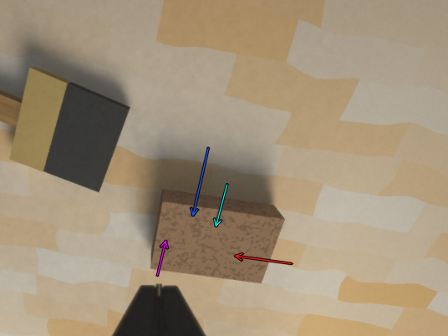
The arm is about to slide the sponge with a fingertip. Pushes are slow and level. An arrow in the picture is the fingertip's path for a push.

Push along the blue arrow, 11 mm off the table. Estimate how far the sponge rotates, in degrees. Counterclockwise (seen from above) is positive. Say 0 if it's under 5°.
16

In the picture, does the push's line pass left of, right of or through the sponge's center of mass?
Left of it

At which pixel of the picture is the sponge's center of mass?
(212, 236)

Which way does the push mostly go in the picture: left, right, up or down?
down

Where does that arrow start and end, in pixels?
From (208, 148) to (192, 215)
